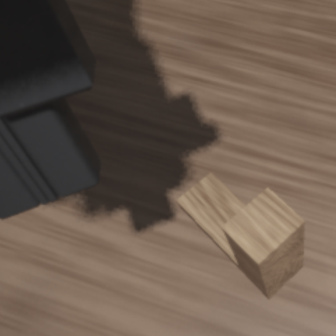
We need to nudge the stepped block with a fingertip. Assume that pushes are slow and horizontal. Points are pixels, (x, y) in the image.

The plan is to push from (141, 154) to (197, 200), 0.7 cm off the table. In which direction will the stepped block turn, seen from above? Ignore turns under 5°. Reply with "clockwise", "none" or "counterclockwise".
none
